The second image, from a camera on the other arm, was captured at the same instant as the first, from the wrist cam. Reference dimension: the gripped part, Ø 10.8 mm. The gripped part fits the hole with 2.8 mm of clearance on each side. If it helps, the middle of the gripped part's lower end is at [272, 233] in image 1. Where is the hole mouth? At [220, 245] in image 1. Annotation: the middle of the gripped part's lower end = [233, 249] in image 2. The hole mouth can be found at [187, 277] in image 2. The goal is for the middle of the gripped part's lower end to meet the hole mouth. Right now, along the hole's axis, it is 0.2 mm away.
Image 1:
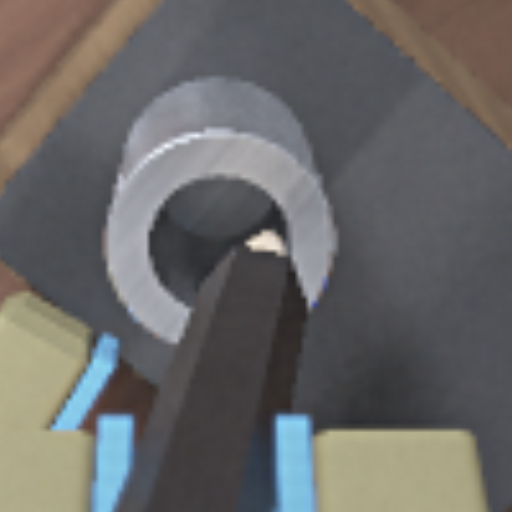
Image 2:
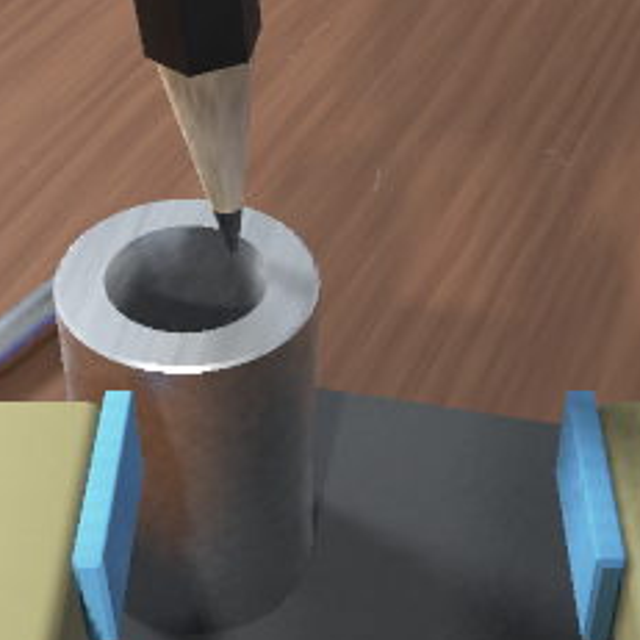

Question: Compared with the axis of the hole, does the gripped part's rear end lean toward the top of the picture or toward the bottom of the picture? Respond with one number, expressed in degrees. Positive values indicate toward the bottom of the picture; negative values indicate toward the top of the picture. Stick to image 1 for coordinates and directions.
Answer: +1
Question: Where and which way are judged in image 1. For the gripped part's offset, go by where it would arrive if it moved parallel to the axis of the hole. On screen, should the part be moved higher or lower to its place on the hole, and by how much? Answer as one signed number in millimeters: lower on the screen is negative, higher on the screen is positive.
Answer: -1.5 mm
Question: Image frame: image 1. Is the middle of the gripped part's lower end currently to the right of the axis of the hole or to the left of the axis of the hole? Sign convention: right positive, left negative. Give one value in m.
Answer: +0.0059
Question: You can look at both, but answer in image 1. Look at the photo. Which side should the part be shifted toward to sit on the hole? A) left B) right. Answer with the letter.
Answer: A
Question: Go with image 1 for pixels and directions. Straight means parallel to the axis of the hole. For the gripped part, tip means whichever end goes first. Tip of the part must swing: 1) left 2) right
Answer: 1
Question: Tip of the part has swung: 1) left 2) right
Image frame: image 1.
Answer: 2
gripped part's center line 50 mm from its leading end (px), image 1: [232, 375]
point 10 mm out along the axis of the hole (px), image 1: [220, 268]
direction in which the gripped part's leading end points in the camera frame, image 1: [0.11, -0.31, 0.94]
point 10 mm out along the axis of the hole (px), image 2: [183, 196]
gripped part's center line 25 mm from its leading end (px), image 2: [203, 41]
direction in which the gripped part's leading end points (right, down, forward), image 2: [0.04, 0.68, 0.73]
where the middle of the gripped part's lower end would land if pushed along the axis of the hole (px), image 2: [233, 250]
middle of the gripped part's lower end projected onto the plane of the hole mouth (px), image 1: [272, 233]
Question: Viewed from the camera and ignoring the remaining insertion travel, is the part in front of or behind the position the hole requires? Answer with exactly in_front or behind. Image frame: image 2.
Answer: behind
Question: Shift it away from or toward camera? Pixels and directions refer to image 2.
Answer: Toward
